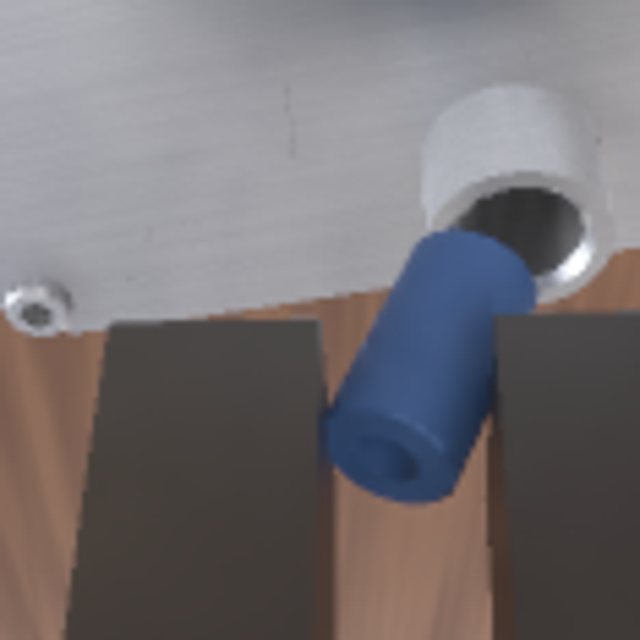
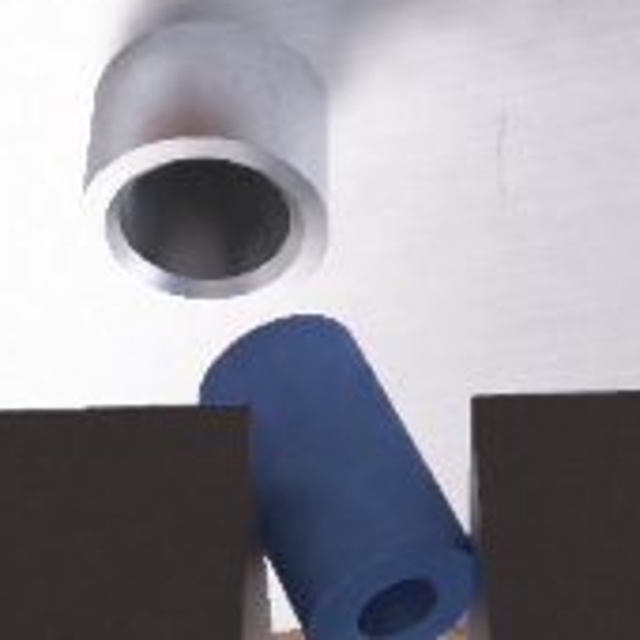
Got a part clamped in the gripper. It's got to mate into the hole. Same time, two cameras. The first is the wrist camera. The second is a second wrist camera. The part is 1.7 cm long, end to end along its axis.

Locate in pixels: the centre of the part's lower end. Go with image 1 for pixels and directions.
x=473, y=281

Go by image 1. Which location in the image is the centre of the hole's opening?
x=521, y=242

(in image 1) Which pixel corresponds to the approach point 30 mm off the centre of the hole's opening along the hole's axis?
x=552, y=575

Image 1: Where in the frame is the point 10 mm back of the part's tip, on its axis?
x=423, y=383

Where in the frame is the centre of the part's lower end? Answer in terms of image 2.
x=278, y=378

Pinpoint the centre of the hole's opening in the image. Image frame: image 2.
x=204, y=231

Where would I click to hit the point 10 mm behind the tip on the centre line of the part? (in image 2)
x=347, y=509

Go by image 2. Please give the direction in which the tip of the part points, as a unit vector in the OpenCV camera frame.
[-0.39, -0.63, 0.67]

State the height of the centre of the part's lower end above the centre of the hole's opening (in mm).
7.8

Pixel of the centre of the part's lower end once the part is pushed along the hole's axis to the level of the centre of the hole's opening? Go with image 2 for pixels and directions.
x=280, y=277

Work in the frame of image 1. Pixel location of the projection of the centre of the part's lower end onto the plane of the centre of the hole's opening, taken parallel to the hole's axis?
x=467, y=205

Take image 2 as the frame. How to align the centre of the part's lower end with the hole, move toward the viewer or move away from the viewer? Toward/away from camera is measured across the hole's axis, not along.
Toward

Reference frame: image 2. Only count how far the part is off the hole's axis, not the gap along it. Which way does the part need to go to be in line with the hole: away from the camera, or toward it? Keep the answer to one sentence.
It needs to go toward the camera.

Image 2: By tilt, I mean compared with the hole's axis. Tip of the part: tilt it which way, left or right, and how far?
22° to the right

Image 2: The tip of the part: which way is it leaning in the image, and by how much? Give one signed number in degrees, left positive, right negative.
22°

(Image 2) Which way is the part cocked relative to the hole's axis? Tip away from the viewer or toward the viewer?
Away

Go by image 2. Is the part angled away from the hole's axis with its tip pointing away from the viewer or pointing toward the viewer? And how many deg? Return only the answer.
3 degrees away

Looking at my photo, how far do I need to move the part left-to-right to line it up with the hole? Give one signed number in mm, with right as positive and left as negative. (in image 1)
+3.8 mm

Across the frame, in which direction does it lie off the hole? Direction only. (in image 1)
left
